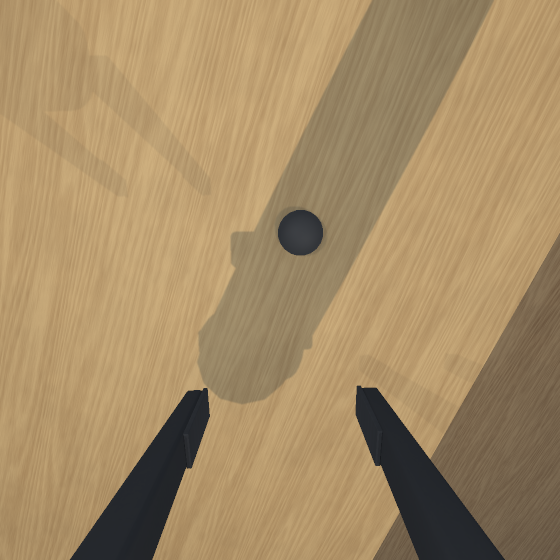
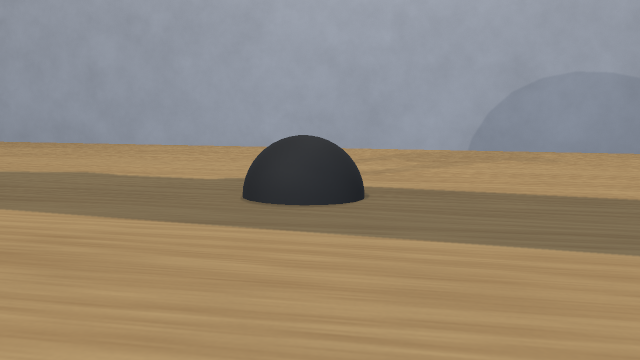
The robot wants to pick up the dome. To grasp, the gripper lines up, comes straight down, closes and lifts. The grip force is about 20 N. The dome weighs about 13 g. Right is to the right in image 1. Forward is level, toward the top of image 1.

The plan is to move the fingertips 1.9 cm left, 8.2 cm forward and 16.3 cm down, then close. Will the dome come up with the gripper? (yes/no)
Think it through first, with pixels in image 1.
Open fingertips: (226, 209) and (292, 208)
Their height above the table: 1.0 cm
Way in: a finger hits the dome at (298, 215).
Answer: no

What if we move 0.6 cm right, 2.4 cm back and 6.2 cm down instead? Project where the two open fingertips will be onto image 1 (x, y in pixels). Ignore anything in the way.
(244, 372) and (337, 370)

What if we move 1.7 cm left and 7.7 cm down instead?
(212, 328) and (300, 327)

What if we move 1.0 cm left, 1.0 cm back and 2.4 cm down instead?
(201, 388) and (321, 386)
